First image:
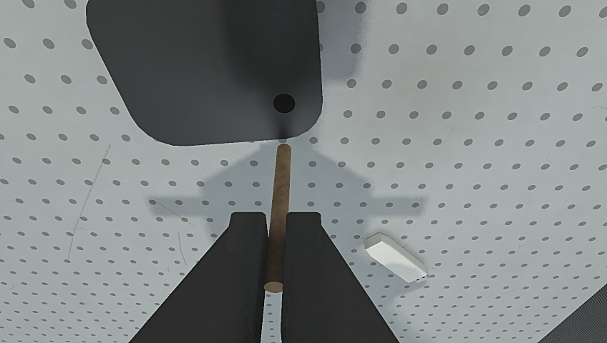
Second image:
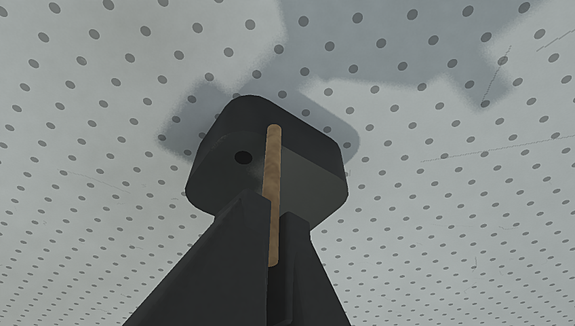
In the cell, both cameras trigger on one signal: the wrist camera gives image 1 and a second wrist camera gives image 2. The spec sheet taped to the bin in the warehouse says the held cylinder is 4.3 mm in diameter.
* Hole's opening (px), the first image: [284, 103]
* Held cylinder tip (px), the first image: [284, 149]
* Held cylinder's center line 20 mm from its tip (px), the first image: [280, 197]
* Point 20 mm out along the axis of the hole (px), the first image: [280, 149]
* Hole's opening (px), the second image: [243, 157]
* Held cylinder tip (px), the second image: [274, 129]
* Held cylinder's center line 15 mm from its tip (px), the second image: [272, 162]
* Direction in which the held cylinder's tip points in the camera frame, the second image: [0.00, -0.66, 0.75]
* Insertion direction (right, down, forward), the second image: [0.00, -0.66, 0.75]
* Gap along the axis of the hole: 0.2 mm
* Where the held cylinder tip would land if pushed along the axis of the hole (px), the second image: [274, 129]
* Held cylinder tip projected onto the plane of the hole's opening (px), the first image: [284, 149]
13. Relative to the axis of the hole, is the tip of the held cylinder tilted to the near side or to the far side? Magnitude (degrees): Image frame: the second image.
0°
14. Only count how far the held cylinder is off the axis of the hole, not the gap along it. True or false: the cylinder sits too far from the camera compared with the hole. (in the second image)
False
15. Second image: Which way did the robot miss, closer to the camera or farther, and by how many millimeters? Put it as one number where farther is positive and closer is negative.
-12.8 mm
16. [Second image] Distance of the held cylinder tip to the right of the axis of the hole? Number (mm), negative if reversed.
8.7
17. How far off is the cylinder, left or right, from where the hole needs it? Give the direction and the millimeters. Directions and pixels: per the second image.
8.7 mm right
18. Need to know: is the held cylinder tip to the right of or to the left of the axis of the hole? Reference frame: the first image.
Right
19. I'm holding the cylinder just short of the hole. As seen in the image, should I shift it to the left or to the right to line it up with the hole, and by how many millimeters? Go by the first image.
To the left, 1.0 mm
